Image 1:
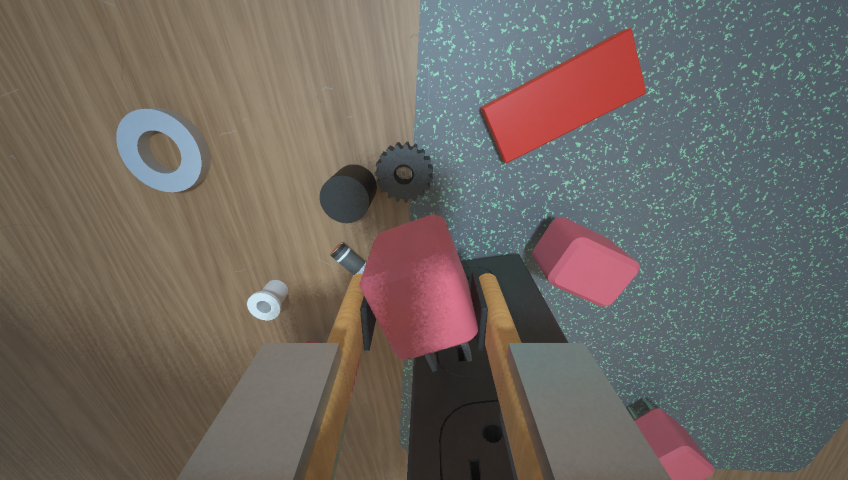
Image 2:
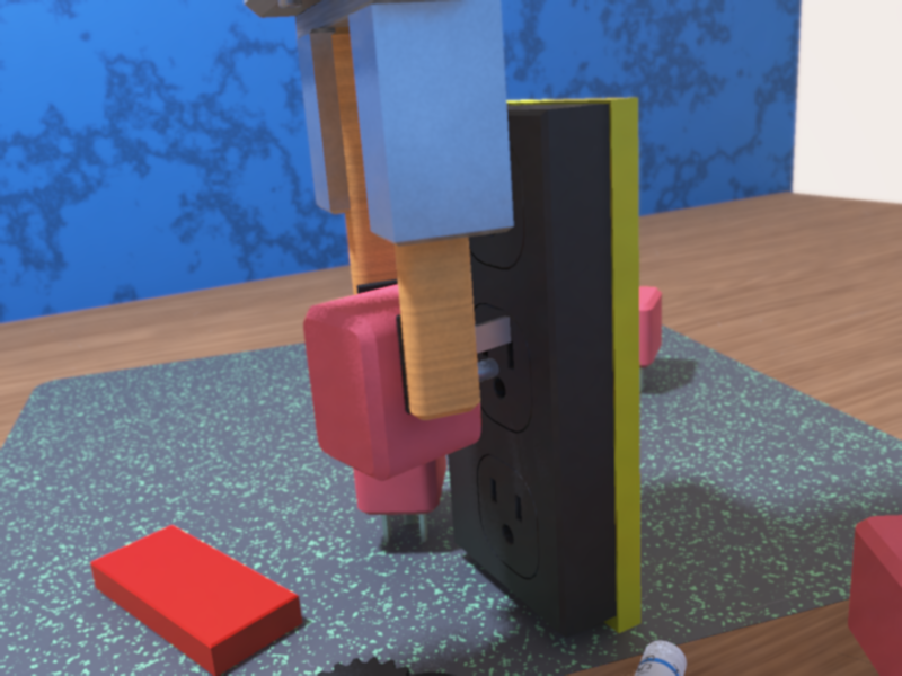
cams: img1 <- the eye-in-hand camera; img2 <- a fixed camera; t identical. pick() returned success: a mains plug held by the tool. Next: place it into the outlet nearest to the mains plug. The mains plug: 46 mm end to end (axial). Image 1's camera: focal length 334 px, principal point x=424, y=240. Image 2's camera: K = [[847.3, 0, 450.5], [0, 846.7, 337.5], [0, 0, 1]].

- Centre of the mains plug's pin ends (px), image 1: x=450, y=349
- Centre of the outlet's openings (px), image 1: x=475, y=342
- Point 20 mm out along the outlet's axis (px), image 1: x=470, y=300
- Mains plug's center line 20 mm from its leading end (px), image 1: x=431, y=306
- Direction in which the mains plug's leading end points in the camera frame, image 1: [0.35, 0.86, 0.38]
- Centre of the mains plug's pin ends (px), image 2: x=492, y=344
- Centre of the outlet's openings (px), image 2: x=498, y=367
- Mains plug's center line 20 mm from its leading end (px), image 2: x=430, y=364
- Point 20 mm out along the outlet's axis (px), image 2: x=431, y=384
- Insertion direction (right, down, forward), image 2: [0.87, -0.20, 0.45]
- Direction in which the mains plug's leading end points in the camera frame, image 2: [0.76, -0.24, 0.61]
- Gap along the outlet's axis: 7.2 mm
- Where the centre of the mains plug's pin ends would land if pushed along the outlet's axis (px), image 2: x=516, y=338
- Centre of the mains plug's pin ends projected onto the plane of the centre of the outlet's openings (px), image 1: x=453, y=364
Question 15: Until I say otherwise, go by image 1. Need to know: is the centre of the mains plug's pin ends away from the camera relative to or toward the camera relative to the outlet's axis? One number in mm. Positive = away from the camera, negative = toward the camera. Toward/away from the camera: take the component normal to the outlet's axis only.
-10.3
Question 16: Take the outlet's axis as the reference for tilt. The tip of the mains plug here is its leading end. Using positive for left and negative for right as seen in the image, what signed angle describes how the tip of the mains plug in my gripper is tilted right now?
-11°
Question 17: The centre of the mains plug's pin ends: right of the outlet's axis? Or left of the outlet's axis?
Left
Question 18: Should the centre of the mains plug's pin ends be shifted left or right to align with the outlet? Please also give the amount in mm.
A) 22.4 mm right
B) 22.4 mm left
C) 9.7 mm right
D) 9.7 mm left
C
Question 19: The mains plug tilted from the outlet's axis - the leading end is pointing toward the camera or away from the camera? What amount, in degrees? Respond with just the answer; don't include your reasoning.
0 deg
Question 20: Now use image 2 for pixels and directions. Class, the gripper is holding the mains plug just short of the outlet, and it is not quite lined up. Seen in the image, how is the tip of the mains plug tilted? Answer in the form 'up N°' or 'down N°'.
up 4°
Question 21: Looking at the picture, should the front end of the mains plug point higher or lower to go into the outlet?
lower
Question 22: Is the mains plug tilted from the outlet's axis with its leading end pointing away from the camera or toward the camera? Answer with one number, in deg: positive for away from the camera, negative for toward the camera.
10
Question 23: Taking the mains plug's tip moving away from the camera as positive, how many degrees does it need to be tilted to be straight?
-10°
